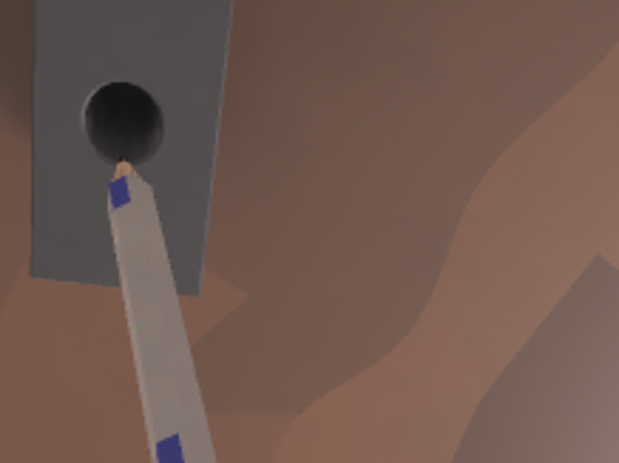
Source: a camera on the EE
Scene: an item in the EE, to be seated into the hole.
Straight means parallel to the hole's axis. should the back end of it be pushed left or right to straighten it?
left
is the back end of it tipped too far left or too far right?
right
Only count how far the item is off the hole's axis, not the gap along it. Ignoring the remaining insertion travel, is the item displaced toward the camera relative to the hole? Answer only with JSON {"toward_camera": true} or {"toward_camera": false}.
{"toward_camera": true}
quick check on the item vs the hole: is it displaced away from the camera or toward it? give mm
toward the camera, 3.3 mm
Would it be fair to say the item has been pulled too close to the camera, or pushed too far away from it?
pulled
